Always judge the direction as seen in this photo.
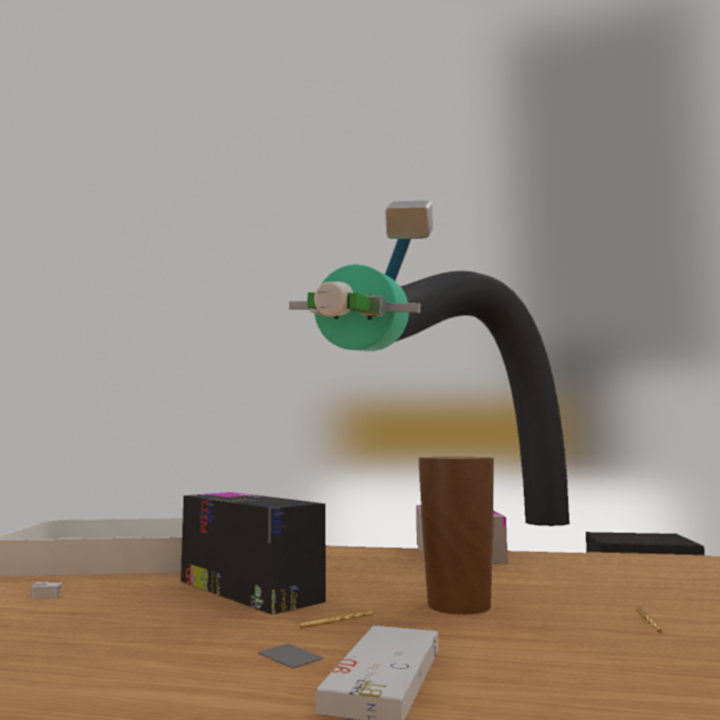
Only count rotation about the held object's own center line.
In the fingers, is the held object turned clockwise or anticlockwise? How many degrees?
5° anticlockwise

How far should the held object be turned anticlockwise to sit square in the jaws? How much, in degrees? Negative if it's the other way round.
-5
